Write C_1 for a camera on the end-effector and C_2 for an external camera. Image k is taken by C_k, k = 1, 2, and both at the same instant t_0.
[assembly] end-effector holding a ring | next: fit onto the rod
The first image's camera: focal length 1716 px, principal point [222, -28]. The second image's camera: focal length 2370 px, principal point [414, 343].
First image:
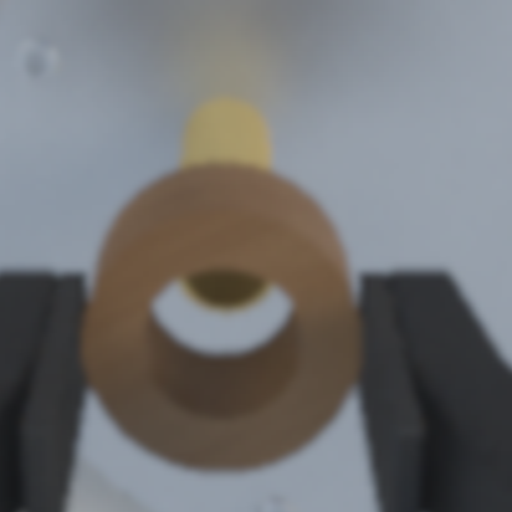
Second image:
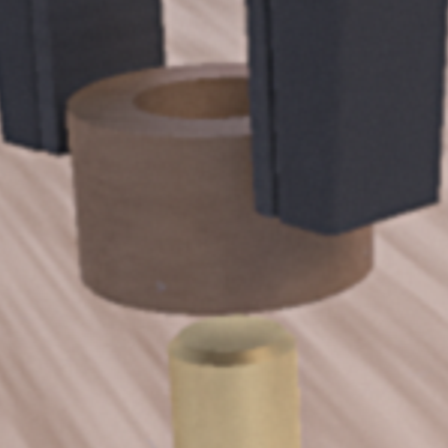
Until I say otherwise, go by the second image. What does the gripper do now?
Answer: It's lined up and straight, so guide it straight on.
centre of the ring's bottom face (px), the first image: [222, 283]
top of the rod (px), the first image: [226, 266]
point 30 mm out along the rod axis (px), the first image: [227, 384]
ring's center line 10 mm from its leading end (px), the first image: [222, 320]
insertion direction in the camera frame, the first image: [0.00, -0.19, 0.98]
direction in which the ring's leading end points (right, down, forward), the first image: [0.00, -0.19, 0.98]
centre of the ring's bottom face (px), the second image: [227, 268]
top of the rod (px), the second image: [231, 333]
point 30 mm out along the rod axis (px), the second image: [214, 9]
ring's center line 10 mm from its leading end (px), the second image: [222, 162]
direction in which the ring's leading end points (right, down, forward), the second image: [0.02, 0.94, 0.35]
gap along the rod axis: 6.1 mm
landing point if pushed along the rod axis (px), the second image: [231, 331]
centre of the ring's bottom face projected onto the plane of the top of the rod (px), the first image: [222, 262]
